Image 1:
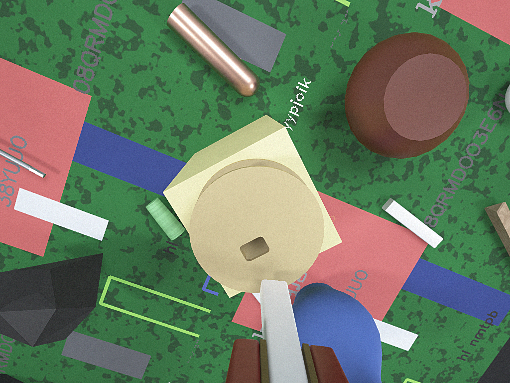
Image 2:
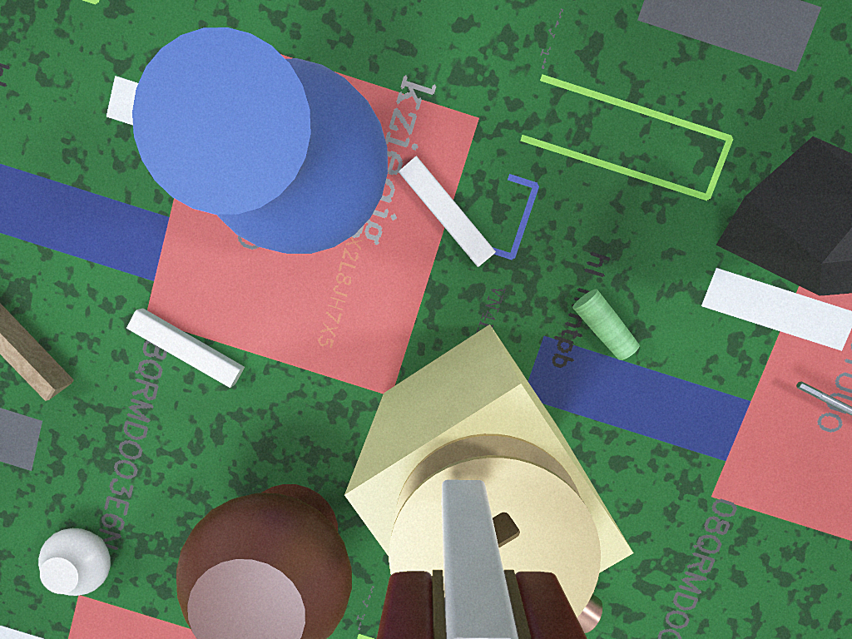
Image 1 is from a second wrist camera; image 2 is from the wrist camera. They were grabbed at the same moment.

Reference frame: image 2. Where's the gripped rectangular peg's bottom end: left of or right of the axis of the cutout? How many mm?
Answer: 6.5 mm left
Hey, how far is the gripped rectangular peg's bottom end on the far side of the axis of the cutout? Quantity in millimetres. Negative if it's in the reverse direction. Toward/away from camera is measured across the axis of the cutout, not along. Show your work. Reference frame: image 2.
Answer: Image 2: leading end at (463, 494), cutout at (496, 532)
Image 1: leading end at (273, 288), cutout at (254, 249)
Let g be the gap along the axis, d the offset away from image 2's camera, and s the offset to the right in image 2
s ≈ -6.5 mm
In image 2 it looks -9.1 mm out along the axis: 0.49 g + 0.87 d + 0.04 s = -9.1
In image 1 it looks 15.5 mm out along the axis: 0.42 g - 0.9 d - 0.05 s = 15.5
Solving: g = 6.5 mm, d = -13.8 mm
So: -13.8
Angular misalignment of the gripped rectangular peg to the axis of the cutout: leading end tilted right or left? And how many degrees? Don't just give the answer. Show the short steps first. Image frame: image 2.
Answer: Leading end at (463, 494)
30 mm back along its center line: (472, 569)
If it were straight, that would be at (469, 570)
The difference has a component of 3.4 px right
At about 5.63 px/mm, that's 3.4 / 5.63 = 0.6 mm
Its tail end leans asin(0.6 / 30) = 1° that way, so its leading end points left
So: 1° left
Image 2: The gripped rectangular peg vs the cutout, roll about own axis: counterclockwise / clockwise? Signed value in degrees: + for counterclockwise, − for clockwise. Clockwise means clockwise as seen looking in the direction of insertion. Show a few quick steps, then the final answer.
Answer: Across its leading end, its midline runs from (441, 494) to (485, 494)
Matched to the cutout, that would run from (445, 505) to (481, 483)
So it's rolled about 34° clockwise
So: -34
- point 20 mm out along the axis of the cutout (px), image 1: (257, 275)
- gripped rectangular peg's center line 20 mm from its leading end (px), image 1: (278, 322)
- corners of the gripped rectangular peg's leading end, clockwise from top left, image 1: (261, 279), (287, 281), (285, 297), (259, 295)
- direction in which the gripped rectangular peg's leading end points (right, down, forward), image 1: [-0.02, -0.27, 0.96]
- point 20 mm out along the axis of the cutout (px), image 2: (504, 582)
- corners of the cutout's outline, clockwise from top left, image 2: (469, 531), (505, 509), (522, 534), (486, 555)
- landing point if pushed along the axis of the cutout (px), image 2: (462, 482)
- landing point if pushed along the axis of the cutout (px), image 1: (271, 280)
